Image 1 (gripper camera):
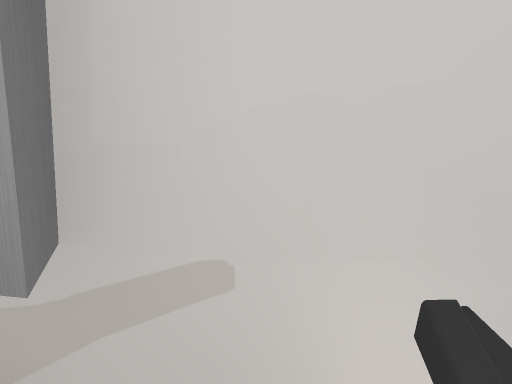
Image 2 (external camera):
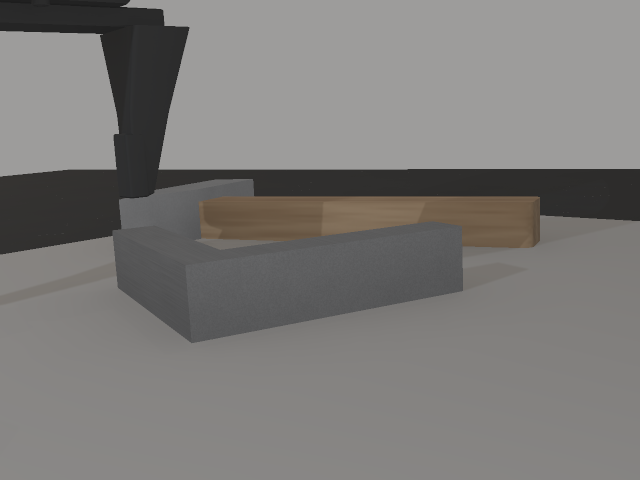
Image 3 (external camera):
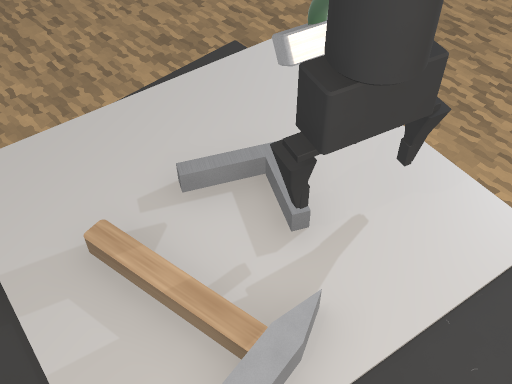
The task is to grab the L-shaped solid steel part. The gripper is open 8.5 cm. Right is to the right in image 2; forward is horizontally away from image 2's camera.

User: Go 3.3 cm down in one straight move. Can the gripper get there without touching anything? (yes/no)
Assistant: no
